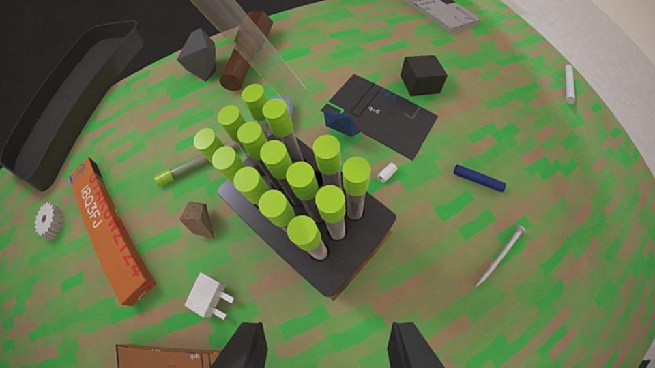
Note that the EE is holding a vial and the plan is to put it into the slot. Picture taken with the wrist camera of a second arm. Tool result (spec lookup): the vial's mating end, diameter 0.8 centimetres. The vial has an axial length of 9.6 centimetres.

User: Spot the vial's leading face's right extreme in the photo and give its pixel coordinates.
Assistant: (307, 92)
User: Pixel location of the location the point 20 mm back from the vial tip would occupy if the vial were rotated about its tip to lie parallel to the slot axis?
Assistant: (285, 53)
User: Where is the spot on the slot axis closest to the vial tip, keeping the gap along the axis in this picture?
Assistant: (290, 98)
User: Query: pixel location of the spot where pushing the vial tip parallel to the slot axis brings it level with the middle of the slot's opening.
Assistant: (319, 178)
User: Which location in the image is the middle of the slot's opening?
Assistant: (315, 178)
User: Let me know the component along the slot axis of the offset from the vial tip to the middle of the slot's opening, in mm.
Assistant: 70.5 mm
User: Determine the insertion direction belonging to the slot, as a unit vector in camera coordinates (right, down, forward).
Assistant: [0.08, 0.35, 0.93]
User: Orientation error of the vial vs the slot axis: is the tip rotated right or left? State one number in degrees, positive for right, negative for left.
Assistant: +19
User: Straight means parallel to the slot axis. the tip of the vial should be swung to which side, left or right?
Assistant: left
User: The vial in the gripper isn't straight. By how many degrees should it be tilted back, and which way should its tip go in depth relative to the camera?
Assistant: 11°, tip away from the camera
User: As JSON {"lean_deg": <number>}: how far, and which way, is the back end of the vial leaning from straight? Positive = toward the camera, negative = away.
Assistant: {"lean_deg": -11}
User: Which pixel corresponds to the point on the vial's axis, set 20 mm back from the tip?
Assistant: (261, 55)
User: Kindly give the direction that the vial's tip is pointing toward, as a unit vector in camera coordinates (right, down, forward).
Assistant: [0.43, 0.40, 0.81]
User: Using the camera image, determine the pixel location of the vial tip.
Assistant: (297, 97)
